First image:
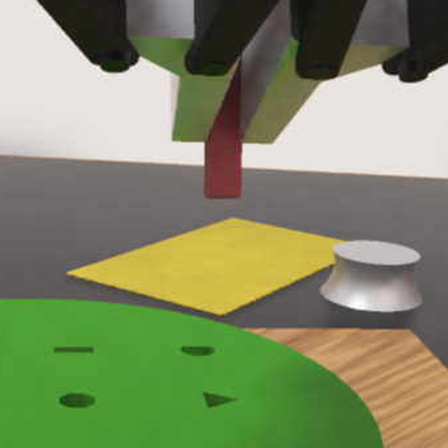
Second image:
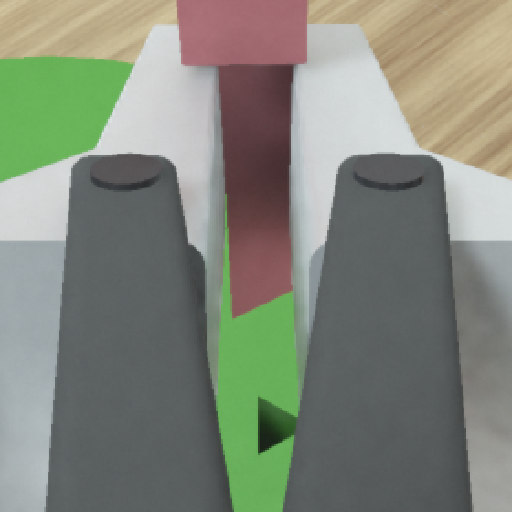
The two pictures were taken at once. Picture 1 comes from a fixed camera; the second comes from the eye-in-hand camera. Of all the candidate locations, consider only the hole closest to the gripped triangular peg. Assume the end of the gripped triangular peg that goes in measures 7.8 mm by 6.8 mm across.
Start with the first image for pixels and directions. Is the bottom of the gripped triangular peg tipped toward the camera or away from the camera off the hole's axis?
Toward

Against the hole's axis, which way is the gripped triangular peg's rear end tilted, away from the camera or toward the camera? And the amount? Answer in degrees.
Away, 10°

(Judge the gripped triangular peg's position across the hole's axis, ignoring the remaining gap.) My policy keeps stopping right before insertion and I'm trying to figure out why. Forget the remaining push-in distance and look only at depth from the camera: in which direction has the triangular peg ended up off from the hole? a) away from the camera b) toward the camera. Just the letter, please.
b

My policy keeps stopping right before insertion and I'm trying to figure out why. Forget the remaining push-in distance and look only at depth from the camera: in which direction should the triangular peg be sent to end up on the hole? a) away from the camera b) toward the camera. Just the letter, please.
a
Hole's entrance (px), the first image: [216, 399]
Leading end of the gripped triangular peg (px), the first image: [218, 198]
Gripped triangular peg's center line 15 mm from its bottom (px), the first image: [219, 118]
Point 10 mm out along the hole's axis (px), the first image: [219, 356]
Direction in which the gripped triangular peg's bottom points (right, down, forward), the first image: [-0.01, 0.98, 0.20]
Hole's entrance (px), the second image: [275, 425]
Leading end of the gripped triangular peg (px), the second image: [253, 291]
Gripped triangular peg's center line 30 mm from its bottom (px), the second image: [246, 84]
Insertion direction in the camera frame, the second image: [0.02, 0.63, 0.78]
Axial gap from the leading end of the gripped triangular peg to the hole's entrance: 44 mm
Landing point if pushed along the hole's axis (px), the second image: [255, 446]
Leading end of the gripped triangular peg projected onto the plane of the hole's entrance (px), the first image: [205, 405]

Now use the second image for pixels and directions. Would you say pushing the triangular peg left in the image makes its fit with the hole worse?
Yes
